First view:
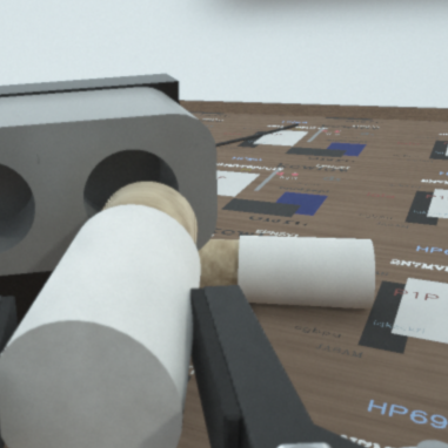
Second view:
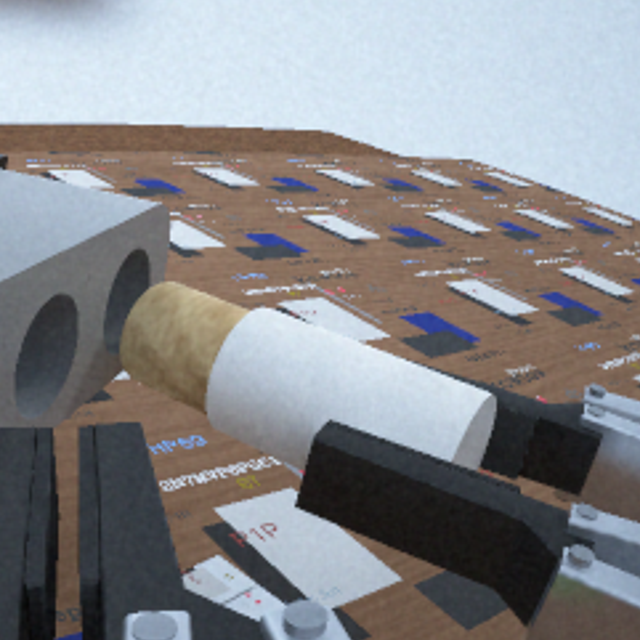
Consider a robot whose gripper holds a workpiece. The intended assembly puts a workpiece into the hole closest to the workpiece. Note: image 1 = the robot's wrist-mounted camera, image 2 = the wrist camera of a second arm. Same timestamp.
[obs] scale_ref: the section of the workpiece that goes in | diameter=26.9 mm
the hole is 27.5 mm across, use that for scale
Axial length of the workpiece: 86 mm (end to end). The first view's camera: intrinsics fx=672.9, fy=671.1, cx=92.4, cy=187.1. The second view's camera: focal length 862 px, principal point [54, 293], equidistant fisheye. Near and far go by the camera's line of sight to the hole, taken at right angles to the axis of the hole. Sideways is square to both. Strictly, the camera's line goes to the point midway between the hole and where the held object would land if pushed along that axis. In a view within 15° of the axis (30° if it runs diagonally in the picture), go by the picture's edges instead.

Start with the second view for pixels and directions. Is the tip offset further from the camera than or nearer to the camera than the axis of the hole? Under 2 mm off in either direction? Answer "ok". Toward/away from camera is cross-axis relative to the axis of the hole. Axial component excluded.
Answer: further
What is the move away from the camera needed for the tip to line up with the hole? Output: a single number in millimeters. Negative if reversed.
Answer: -6.1
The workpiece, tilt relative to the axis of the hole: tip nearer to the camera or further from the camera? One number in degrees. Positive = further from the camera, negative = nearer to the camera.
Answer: 16
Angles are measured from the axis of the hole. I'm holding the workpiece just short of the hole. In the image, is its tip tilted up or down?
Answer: Up
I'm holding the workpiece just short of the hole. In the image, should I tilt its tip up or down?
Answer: Down
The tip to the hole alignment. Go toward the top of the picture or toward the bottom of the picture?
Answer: up
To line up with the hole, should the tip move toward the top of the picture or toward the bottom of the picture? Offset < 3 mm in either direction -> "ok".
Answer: up
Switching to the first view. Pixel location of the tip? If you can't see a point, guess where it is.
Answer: [148, 226]
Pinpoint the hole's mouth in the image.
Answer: [131, 196]
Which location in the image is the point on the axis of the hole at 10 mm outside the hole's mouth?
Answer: [137, 207]
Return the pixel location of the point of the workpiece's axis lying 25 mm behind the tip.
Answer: [136, 261]
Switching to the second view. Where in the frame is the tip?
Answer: [153, 330]
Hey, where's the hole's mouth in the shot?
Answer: [128, 301]
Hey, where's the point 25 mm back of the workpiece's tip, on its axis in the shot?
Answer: [233, 365]
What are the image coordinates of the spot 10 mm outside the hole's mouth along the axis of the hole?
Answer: [164, 311]
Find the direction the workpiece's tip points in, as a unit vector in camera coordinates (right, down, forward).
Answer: [-0.70, -0.30, 0.65]
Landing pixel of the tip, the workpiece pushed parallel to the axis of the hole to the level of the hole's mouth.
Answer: [130, 324]
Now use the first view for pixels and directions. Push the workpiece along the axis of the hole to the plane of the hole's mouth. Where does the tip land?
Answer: [144, 219]
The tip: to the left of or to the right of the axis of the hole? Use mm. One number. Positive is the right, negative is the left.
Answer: 0.4
